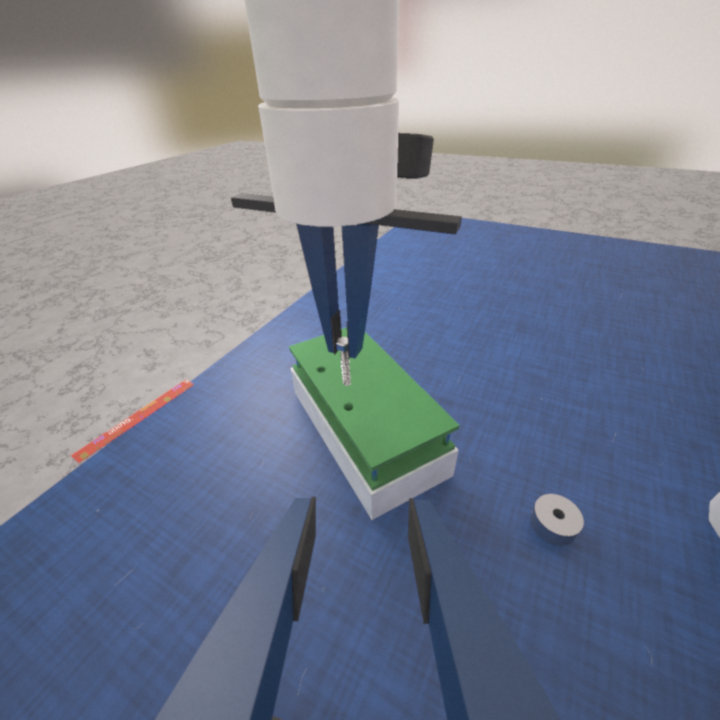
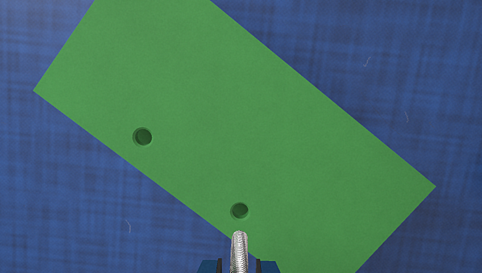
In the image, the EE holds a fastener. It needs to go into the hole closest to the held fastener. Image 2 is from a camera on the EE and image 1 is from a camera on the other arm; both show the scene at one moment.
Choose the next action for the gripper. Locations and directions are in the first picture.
It's lined up and straight, so slide it straight in.
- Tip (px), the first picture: x=346, y=383
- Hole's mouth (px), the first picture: x=348, y=406
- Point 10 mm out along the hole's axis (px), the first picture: x=348, y=397
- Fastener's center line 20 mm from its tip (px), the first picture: x=345, y=362
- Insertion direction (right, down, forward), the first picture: [0.03, 0.77, 0.63]
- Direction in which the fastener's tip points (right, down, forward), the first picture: [0.04, 0.77, 0.64]
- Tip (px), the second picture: x=239, y=237
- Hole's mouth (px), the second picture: x=240, y=211
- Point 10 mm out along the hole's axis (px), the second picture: x=240, y=221
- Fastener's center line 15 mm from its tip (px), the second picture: x=239, y=257
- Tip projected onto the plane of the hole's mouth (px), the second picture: x=240, y=211
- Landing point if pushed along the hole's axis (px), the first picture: x=348, y=406
